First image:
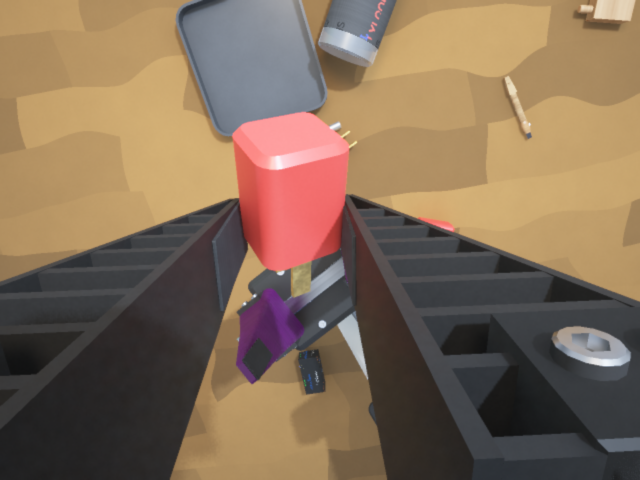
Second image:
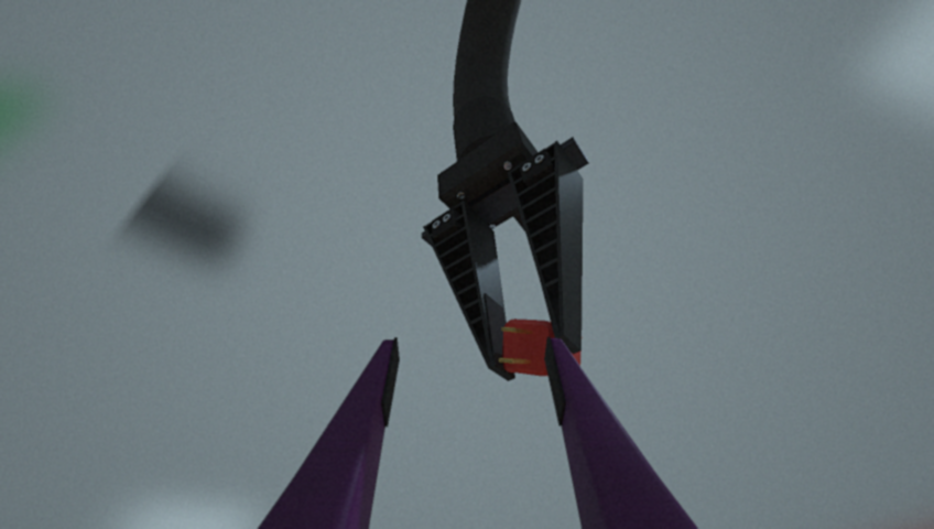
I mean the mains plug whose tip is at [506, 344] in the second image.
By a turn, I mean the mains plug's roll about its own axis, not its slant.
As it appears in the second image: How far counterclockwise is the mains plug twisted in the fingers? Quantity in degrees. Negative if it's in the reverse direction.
-27

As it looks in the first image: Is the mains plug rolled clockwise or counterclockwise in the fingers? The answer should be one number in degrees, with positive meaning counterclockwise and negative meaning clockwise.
27

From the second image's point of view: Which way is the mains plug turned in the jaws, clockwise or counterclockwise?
Clockwise

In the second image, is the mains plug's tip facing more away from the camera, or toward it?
Toward
